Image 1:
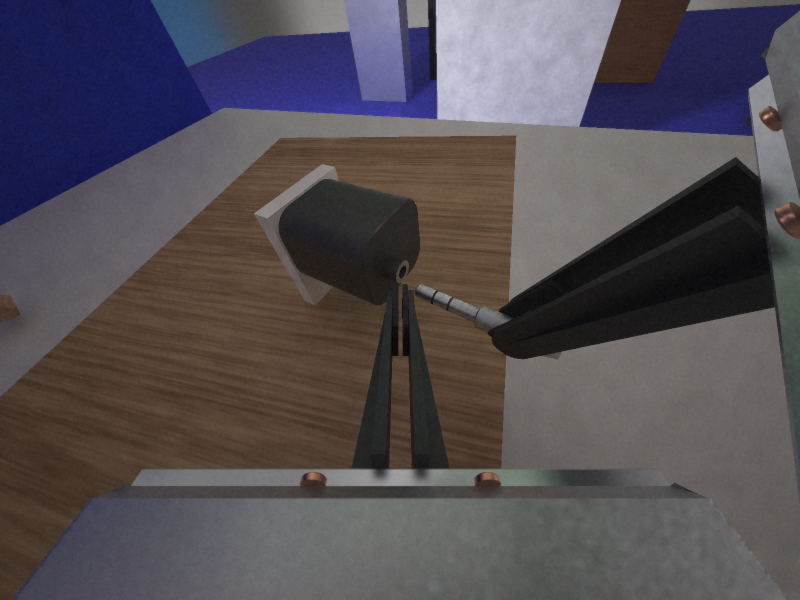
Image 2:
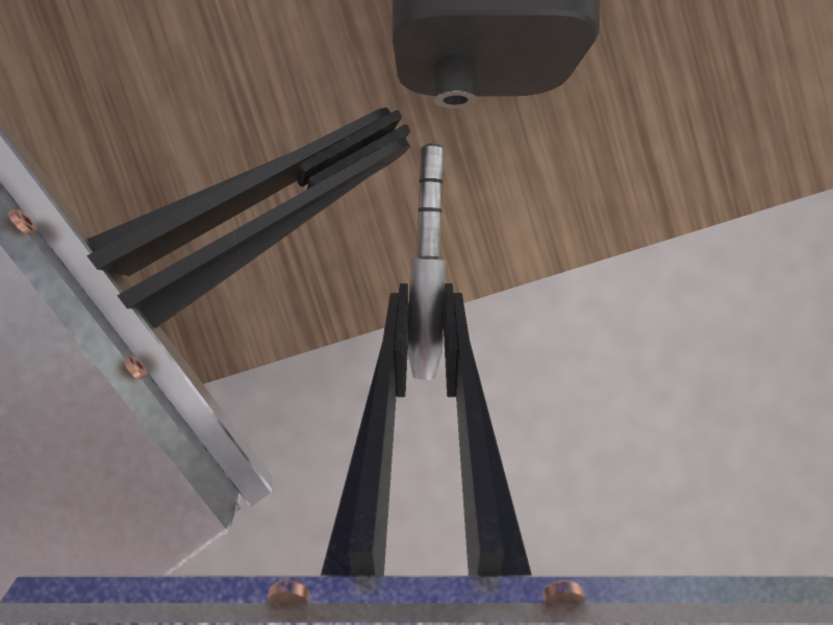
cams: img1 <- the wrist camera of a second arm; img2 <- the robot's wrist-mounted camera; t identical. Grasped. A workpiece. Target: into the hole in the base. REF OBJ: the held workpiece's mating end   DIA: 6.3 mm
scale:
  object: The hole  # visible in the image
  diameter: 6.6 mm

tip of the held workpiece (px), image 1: (417, 289)
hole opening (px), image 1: (402, 271)
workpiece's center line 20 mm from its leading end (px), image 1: (457, 307)
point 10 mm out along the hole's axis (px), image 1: (420, 278)
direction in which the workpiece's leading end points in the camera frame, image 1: [-0.83, -0.38, 0.41]
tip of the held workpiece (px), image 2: (432, 145)
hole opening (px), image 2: (455, 100)
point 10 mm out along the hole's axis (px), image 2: (455, 139)
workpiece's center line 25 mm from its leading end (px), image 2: (428, 241)
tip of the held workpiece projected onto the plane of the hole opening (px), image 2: (432, 101)
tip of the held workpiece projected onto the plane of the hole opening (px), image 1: (396, 281)

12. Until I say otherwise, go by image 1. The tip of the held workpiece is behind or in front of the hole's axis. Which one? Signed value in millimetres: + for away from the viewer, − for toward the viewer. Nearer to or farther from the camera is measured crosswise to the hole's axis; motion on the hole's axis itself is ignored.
-3

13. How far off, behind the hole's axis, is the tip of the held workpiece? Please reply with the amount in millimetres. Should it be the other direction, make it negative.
-3

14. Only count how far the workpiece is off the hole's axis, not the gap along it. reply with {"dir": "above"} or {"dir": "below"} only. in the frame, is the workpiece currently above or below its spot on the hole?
{"dir": "below"}

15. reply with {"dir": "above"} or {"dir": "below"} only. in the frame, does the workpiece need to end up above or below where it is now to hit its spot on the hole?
{"dir": "above"}

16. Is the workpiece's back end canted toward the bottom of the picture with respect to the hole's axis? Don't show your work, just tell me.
yes

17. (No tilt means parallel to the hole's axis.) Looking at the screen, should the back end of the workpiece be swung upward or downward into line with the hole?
upward

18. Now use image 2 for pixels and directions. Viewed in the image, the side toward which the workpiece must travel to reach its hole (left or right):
Right
